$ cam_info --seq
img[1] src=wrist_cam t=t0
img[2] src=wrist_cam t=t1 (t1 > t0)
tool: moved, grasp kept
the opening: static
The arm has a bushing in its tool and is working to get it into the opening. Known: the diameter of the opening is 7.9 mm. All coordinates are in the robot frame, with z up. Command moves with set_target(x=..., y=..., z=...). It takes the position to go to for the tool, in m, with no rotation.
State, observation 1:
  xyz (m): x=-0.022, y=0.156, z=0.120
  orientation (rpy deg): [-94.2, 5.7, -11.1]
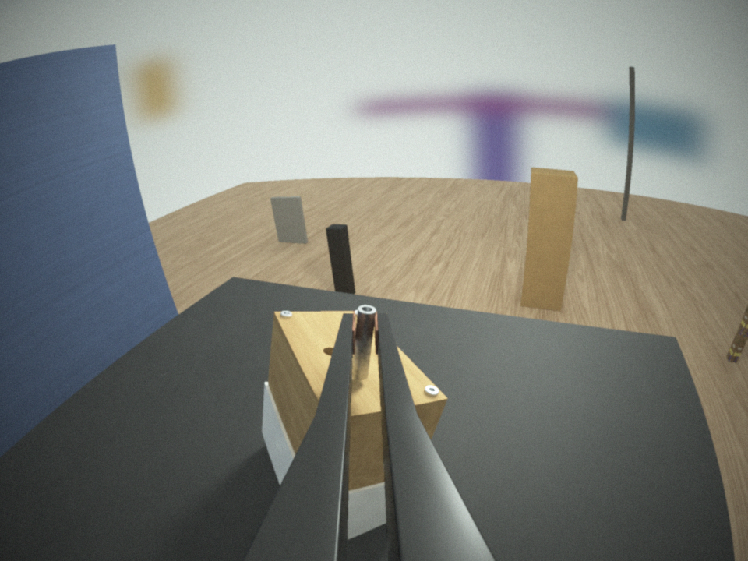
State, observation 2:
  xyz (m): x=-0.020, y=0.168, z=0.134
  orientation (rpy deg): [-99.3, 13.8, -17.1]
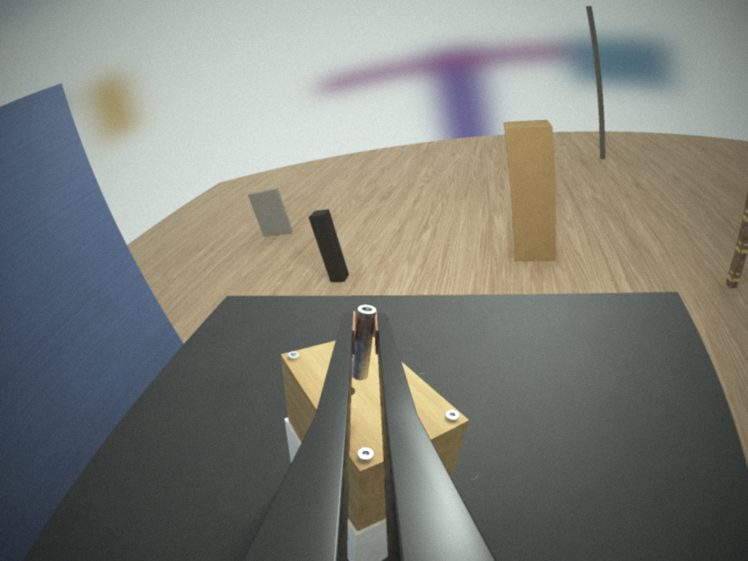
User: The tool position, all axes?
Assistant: x=-0.020, y=0.168, z=0.134
